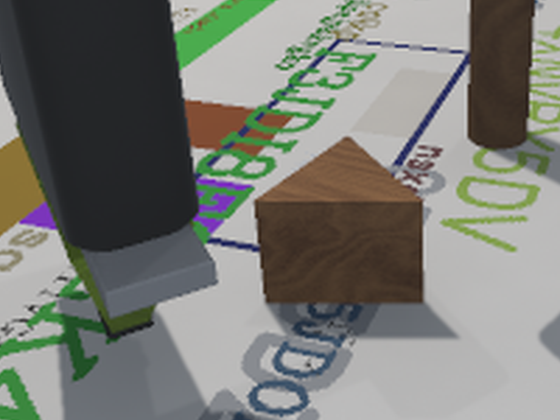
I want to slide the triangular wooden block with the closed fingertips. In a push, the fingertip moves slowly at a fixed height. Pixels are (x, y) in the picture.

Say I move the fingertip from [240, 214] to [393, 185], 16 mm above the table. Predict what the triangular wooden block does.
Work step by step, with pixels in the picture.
In the picture, it goes mostly right.
The center of mass is at [344, 228].
The push's line passes above the center of mass.
Pushing right, above the center of mass, turns it clockwise.
Answer: It slides, and turns clockwise by about 30° (seen from above).
